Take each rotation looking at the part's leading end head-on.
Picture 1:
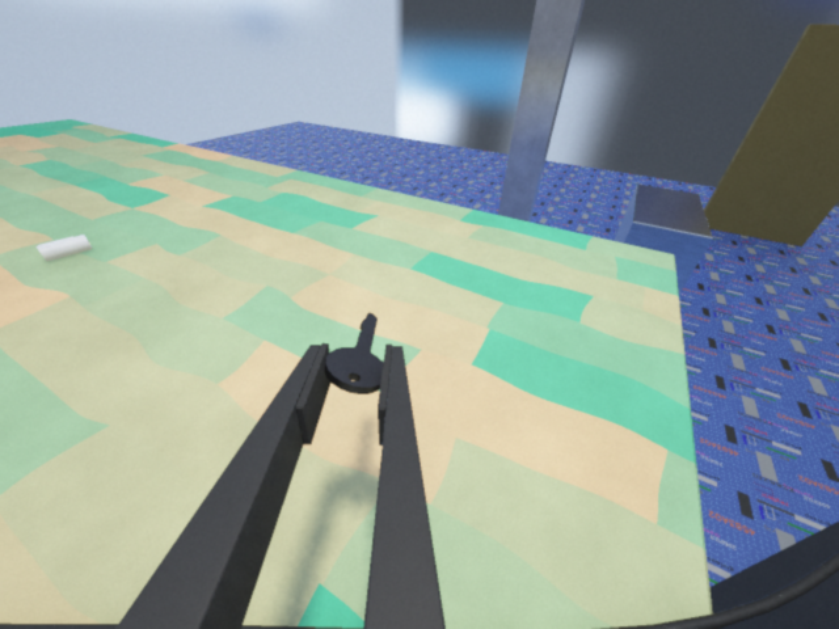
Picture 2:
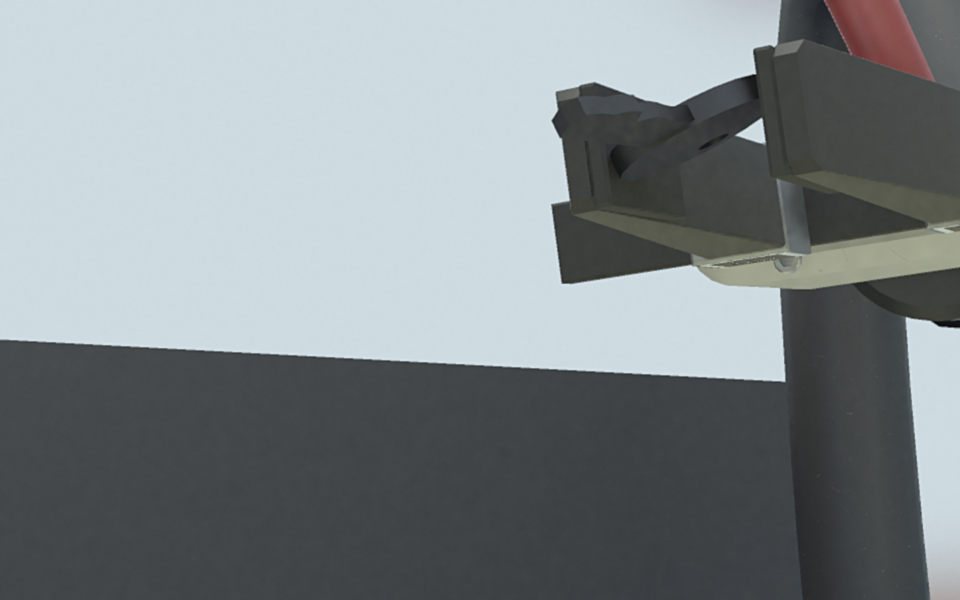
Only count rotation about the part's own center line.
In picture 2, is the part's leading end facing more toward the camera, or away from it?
Toward
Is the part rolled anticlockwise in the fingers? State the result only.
Yes
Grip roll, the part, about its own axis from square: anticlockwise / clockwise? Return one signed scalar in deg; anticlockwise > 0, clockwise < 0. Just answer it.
+19
